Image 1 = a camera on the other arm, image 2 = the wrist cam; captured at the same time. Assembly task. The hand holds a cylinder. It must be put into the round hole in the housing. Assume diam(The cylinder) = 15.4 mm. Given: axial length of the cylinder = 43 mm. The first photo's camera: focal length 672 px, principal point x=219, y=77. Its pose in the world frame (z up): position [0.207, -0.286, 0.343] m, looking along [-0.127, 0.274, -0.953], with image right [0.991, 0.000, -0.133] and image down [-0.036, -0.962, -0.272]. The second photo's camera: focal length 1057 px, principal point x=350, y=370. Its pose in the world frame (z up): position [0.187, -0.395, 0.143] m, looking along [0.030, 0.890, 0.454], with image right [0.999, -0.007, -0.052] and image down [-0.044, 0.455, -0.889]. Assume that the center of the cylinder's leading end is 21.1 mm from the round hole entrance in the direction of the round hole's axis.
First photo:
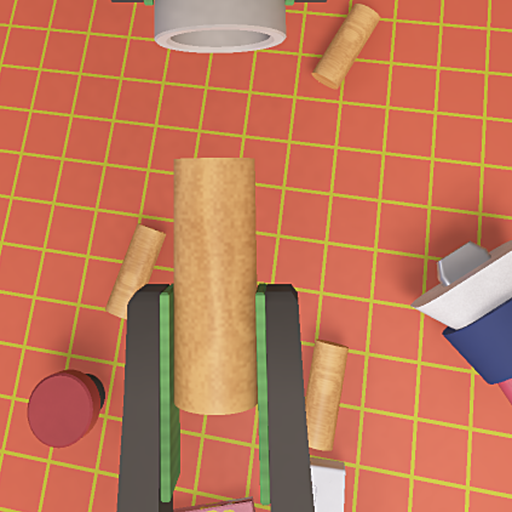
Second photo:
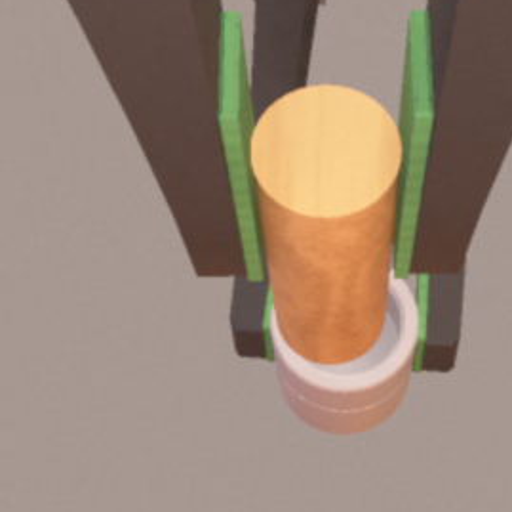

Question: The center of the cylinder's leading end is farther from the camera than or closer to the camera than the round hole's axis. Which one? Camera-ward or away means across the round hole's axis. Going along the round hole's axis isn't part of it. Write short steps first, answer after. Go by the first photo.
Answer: The first photo: tip at x=214, y=158, round hole at x=220, y=41
The second photo: tip at x=330, y=313, round hole at x=344, y=320
Let g be the gap along the axis, d the offset away from the first photo's camera, and s the offset to the right in the first photo
s ≈ -1.5 mm
In the first photo it looks 22.2 mm out along the axis: 0.98 g + 0.2 d = 22.2
In the second photo it looks 1.0 mm out along the axis: 0.38 g - 0.92 d - 0.06 s = 1.0
Solving: g = 21.1 mm, d = 7.7 mm
=> farther
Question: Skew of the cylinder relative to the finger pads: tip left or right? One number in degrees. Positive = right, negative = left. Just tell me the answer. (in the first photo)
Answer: 0
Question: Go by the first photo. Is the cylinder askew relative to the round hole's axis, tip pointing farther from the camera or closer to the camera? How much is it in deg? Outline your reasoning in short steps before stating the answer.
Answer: Tip at x=214, y=158
30 mm back along its center line: x=215, y=324
If it were straight, that would be at x=217, y=324
The difference has a component of 0.0 px farther from the camera
At about 1.18 px/mm, that's 0.0 / 1.18 = 0.0 mm
Its rear end leans asin(0.0 / 30) = 0° that way
=> 0°
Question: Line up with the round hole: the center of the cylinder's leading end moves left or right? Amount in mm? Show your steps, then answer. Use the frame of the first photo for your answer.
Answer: Tip at x=214, y=158, round hole at x=220, y=41
Gap along the axis ≈ 21.1 mm
Pushed straight in, it lands at x=212, y=49
Its miss has a component of 7.9 px left
Scale that way ≈ 5.29 px/mm
Offset = 7.9 / 5.29 = 1.5 mm
=> right, 1.5 mm
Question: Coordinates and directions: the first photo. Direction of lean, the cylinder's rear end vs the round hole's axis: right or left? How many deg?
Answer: 0°
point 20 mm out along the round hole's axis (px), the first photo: x=222, y=151
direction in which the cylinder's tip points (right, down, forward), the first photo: [-0.01, -0.99, 0.15]
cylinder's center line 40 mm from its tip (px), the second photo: x=326, y=165
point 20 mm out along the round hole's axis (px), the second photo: x=345, y=267
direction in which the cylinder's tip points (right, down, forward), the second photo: [-0.01, 0.33, 0.94]
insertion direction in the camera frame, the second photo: [-0.01, 0.33, 0.94]
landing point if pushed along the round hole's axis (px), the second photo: x=331, y=364
